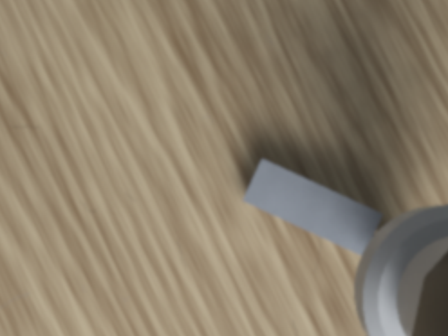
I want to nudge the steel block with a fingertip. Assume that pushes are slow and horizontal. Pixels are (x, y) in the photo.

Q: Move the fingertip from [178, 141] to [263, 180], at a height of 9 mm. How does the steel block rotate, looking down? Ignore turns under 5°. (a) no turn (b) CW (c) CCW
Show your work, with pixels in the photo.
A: In the photo, it goes mostly right.
The center of mass is at [311, 207].
The push's line passes through the center of mass.
Pushing right, through the center of mass, slides it with almost no turn.
Answer: a
